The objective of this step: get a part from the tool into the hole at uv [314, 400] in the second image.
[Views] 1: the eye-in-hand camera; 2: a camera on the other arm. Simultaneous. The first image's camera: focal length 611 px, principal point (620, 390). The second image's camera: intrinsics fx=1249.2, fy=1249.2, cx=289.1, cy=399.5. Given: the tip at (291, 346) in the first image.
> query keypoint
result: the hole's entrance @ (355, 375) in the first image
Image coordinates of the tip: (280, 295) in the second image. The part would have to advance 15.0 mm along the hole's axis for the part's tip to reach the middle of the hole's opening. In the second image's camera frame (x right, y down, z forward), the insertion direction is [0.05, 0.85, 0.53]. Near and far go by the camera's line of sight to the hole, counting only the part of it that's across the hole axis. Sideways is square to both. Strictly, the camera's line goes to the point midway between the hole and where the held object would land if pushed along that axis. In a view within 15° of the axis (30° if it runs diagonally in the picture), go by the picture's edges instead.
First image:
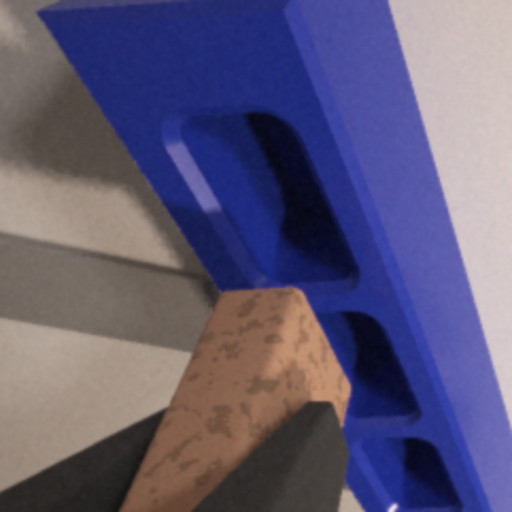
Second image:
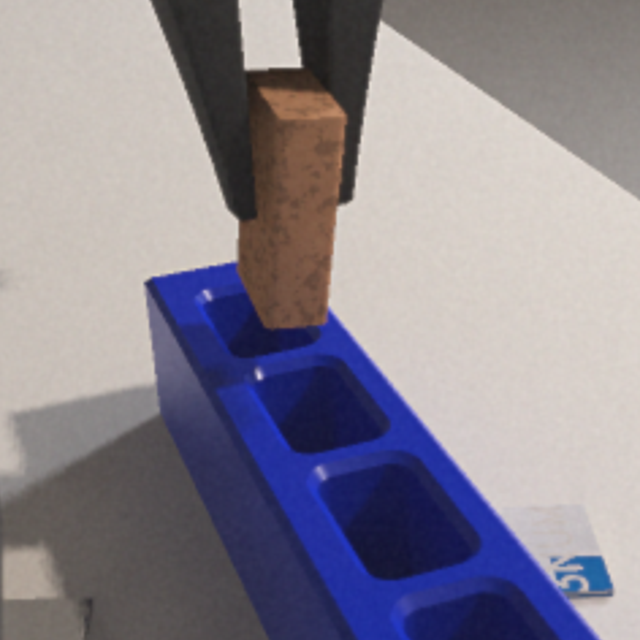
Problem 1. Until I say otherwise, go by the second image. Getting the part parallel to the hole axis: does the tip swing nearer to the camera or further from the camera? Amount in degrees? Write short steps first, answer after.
If it were straight, the part would be seen about 63° from end-on
It's seen about 61° from end-on
Its tail end leans 63 - 61 = 2° nearer to the camera, so its tip points further from the camera
So: nearer, 2 degrees
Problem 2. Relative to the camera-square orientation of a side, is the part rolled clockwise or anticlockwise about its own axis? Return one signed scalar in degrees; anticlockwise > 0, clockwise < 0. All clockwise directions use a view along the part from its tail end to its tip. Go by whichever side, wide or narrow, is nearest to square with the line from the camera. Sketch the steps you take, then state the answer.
Across its tip, its midline runs from (249, 297) to (310, 293)
Square to the camera, that would run from (248, 293) to (311, 297)
So it's rolled about 17° anticlockwise
So: +17
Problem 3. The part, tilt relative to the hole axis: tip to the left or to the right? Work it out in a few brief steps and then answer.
Tip at (280, 295)
30 mm back along its center line: (288, 172)
If it were straight, that would be at (272, 170)
The difference has a component of 16.0 px to the right
At about 4.68 px/mm, that's 16.0 / 4.68 = 3.4 mm
Its tail end leans asin(3.4 / 30) = 7° that way, so its tip points to the left
So: left
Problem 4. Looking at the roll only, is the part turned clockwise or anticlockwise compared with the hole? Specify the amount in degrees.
clockwise, 3 degrees
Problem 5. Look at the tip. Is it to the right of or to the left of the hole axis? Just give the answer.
left
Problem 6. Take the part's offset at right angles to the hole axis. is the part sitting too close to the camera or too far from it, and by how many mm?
too far from the camera, 21.8 mm
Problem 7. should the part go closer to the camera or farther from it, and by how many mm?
closer to the camera, 21.8 mm
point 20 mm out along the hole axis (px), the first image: (328, 440)
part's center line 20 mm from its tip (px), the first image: (264, 428)
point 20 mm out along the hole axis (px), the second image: (311, 319)
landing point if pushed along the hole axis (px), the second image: (283, 353)
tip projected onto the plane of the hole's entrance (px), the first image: (317, 298)
